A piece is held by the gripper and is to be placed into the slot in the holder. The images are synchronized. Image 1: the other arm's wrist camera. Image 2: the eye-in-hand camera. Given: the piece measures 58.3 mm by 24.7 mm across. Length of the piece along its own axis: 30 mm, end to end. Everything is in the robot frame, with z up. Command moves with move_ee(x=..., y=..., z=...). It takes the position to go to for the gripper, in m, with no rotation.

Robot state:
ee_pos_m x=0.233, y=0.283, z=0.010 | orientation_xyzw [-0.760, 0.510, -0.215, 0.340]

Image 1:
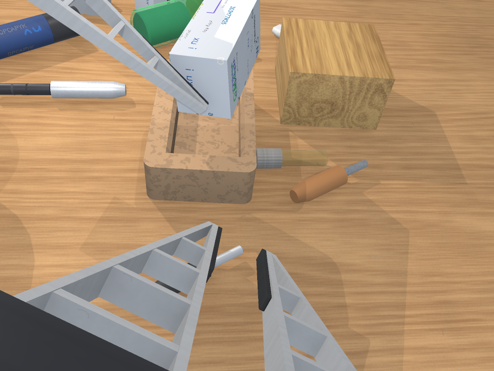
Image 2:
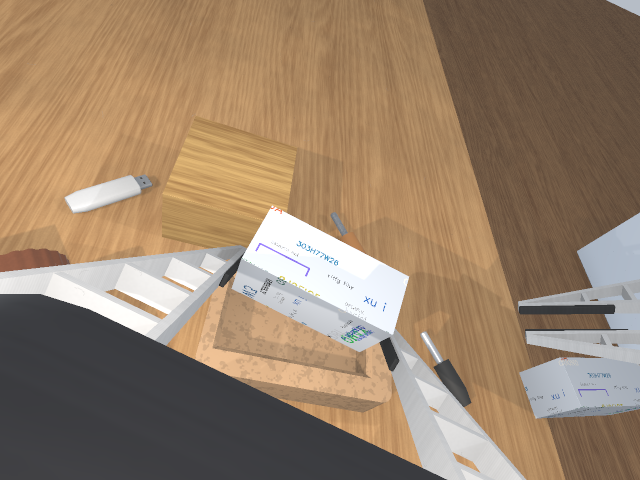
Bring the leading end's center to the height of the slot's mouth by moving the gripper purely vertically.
move_ee(x=0.233, y=0.283, z=-0.006)
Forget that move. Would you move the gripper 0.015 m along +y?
move_ee(x=0.233, y=0.298, z=0.010)
